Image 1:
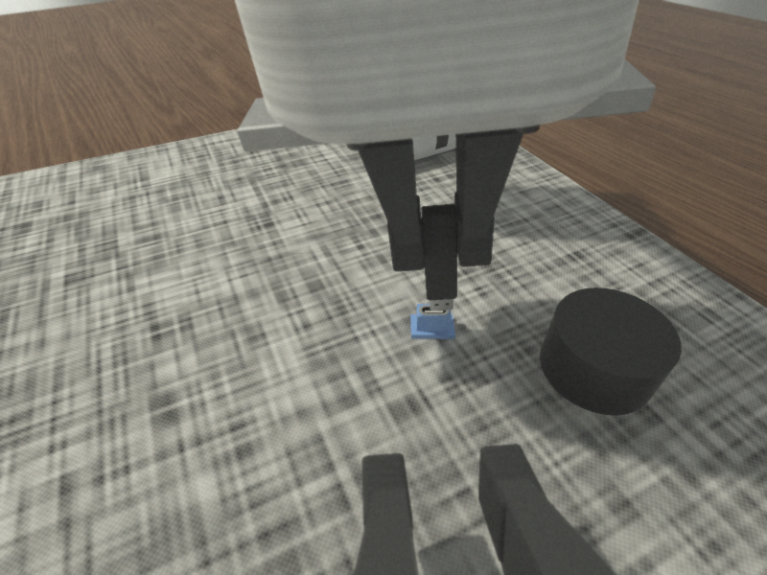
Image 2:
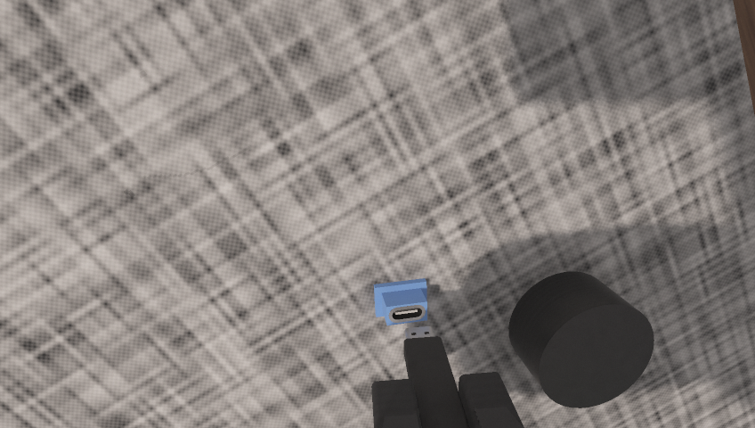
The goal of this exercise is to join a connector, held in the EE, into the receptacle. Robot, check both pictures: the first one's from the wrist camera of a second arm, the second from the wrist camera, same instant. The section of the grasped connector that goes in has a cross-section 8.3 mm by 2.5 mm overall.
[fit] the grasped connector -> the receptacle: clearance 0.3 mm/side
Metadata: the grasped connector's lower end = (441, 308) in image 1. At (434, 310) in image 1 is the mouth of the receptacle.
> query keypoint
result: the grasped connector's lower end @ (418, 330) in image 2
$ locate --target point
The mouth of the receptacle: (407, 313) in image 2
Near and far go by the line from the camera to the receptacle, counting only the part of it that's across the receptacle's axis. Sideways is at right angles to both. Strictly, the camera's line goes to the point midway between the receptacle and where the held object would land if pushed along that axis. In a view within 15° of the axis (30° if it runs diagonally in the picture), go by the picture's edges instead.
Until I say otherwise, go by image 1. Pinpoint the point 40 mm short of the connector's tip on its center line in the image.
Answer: (438, 214)
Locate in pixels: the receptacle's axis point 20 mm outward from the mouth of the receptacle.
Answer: (438, 269)
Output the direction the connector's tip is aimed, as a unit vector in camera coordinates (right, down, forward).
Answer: [0.11, 0.72, 0.69]
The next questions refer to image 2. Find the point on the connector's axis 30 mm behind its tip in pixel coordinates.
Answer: (438, 409)
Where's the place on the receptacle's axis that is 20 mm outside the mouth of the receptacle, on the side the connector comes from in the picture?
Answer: (425, 357)
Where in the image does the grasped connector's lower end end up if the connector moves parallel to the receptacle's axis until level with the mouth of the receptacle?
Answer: (414, 321)
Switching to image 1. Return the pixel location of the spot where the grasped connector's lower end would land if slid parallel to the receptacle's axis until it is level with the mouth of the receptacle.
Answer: (440, 316)
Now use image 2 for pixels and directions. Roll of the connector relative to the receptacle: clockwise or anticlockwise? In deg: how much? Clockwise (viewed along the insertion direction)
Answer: 0°
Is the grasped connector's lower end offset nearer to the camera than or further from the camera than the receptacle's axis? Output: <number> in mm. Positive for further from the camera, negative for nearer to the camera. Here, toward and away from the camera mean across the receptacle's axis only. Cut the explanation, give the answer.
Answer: 3.7
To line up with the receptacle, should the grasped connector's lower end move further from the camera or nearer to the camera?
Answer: nearer
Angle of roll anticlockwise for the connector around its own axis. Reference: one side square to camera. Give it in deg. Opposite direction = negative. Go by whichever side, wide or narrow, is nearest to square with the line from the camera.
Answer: -11
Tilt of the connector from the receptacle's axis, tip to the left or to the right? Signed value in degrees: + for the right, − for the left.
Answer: 6
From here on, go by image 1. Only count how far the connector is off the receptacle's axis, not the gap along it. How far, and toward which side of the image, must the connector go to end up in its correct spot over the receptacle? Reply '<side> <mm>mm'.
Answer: left 2.7mm
